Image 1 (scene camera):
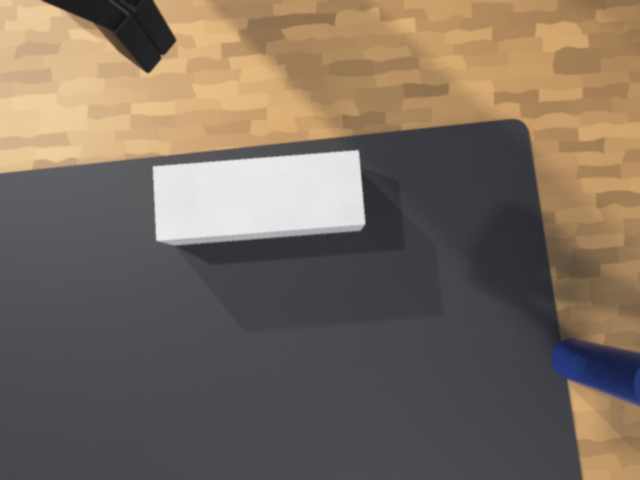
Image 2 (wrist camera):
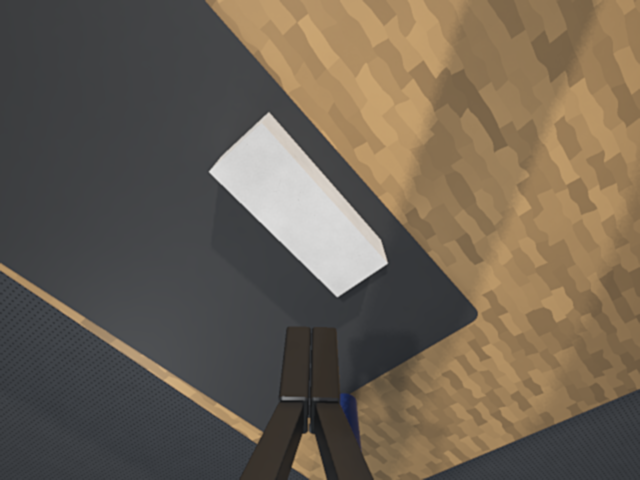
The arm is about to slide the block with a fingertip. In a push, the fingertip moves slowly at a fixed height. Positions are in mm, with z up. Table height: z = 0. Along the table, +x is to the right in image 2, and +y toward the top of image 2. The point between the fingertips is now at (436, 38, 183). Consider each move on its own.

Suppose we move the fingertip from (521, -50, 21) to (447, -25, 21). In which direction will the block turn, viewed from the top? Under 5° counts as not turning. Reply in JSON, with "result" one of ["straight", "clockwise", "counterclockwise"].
{"result": "clockwise"}

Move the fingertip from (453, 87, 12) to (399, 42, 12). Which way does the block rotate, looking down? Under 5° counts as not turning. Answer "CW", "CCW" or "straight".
CCW

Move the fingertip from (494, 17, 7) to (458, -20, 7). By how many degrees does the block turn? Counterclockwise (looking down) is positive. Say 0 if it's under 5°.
-21

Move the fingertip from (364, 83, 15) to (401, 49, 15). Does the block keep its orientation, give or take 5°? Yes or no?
Yes

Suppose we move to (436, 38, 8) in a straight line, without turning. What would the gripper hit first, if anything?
The block

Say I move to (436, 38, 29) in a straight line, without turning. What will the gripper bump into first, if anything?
The block

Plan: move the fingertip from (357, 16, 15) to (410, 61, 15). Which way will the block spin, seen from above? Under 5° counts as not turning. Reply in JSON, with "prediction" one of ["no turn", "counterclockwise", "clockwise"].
{"prediction": "clockwise"}

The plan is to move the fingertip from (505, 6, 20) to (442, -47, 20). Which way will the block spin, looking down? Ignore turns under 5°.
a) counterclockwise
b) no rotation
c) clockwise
c

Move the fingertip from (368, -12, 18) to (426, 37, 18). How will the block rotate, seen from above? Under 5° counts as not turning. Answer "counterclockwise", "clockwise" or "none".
clockwise

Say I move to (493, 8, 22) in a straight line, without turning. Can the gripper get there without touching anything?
Yes.

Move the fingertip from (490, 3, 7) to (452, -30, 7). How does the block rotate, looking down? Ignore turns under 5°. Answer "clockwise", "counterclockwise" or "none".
clockwise

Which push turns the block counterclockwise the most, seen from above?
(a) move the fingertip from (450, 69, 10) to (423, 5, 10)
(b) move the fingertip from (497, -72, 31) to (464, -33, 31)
(a)

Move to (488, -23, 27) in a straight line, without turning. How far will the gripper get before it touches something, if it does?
About 166 mm

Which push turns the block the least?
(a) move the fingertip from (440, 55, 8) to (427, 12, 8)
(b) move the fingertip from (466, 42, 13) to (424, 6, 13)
(b)
